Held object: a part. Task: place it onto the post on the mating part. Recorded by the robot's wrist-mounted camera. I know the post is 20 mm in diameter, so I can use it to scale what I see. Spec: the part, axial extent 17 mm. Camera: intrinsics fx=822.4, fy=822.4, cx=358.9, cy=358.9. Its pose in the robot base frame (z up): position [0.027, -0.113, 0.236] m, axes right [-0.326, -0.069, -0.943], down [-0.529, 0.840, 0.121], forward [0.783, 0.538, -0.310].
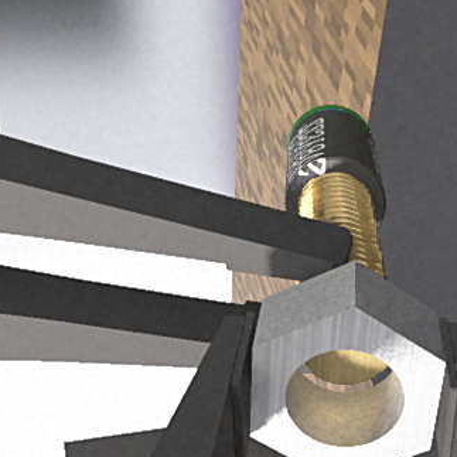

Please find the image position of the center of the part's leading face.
(346, 347)
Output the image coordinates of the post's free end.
(347, 344)
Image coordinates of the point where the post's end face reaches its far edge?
(350, 383)
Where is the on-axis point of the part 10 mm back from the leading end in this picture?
(345, 377)
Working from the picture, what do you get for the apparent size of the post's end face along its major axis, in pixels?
95 px
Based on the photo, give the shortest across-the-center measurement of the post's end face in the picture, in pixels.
80 px
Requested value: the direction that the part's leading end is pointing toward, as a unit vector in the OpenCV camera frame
[0.00, -0.54, 0.84]
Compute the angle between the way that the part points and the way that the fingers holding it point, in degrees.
0°
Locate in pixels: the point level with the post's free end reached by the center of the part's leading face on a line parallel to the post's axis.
(346, 344)
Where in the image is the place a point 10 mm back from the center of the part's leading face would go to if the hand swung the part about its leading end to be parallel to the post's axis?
(348, 377)
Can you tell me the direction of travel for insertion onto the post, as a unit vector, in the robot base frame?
[0.96, 0.00, -0.27]
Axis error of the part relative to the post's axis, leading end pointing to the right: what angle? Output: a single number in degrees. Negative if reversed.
3
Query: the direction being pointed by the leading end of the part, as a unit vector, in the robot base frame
[0.94, -0.01, -0.33]
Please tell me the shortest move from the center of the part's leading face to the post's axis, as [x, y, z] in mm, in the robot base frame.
[0.0, 0.0, -0.2]
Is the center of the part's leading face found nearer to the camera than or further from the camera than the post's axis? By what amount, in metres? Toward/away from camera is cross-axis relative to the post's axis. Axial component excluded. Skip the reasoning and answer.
0.0000 m
